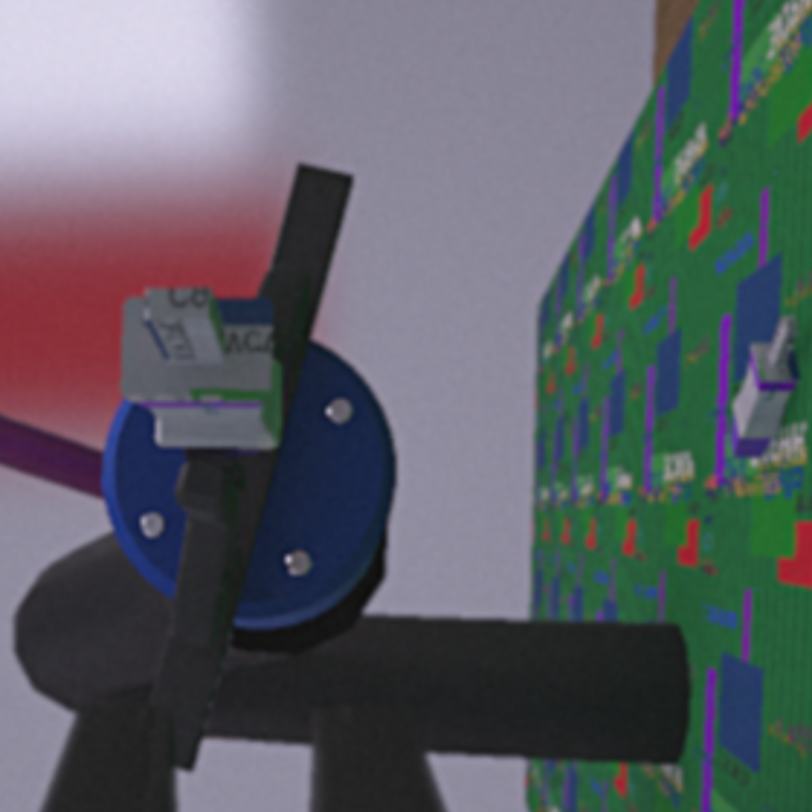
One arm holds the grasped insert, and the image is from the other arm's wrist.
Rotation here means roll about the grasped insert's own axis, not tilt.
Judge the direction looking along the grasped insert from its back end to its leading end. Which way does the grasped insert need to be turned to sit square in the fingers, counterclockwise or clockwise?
counterclockwise
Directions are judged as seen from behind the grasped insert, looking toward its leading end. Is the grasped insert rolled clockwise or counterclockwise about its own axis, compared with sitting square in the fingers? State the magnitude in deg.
clockwise, 14°
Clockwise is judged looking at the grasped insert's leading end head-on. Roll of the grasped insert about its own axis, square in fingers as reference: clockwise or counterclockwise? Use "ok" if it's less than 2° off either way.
counterclockwise
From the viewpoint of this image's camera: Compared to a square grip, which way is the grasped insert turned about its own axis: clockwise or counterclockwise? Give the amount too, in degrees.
counterclockwise, 14°
